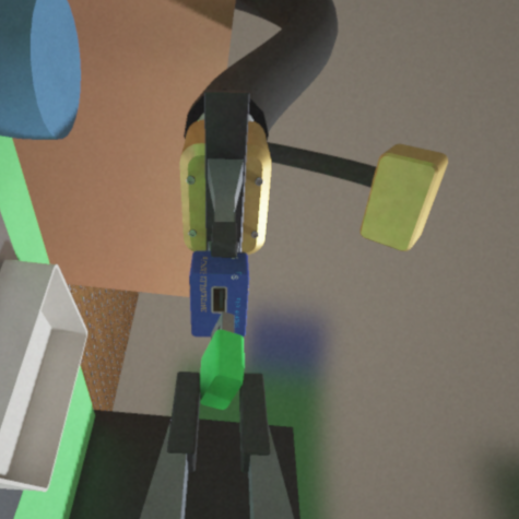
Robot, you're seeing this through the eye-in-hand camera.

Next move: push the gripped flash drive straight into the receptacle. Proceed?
No. Turn the gripped flash drive 21 degrees counterclockwise, as seen from its rear end. Move the gripped flash drive 1.5 mm left and 1.5 mm farther from the camera. Then slide it straight in.
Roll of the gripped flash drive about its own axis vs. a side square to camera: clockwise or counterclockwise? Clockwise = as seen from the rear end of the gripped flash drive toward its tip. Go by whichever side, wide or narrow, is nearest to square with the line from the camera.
Clockwise
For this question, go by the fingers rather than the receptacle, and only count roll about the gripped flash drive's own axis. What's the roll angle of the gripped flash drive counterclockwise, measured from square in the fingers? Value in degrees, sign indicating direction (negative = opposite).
-21
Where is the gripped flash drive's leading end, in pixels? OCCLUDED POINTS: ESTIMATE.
(222, 324)
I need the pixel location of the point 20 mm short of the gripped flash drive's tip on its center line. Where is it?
(221, 365)
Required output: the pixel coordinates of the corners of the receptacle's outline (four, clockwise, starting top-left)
(213, 287), (225, 288), (225, 312), (212, 311)
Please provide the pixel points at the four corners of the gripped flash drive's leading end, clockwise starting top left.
(222, 310), (234, 314), (222, 336), (210, 333)
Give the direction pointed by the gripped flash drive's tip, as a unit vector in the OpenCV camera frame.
[0.02, -0.59, 0.80]
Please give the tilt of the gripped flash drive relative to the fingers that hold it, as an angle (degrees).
0
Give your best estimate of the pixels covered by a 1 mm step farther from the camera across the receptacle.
1.9
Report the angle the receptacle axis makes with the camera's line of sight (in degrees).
39
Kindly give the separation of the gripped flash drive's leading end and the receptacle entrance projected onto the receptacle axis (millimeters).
15.8
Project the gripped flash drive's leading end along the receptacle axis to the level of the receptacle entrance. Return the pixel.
(222, 297)
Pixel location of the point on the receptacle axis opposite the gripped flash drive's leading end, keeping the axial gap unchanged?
(218, 327)
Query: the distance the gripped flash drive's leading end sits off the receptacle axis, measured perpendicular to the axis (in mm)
2.1
